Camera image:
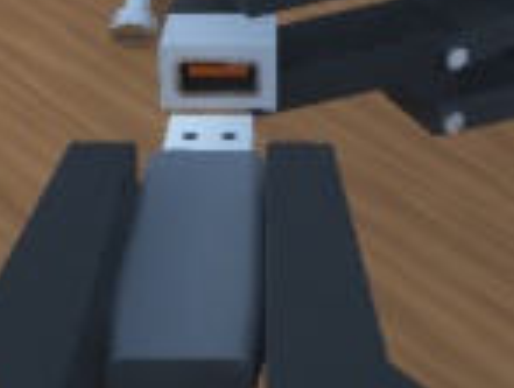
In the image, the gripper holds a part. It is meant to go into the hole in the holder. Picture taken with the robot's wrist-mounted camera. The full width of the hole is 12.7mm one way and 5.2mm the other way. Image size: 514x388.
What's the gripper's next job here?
It's lined up and straight, so guide it straight in.
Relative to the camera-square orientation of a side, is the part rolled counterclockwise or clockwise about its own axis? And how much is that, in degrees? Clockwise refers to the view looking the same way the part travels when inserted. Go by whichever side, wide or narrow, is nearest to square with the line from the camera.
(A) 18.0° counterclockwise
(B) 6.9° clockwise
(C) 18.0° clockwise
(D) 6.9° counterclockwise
D
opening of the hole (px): (218, 77)
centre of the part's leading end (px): (212, 127)
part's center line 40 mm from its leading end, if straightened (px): (185, 348)
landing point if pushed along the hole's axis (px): (218, 77)
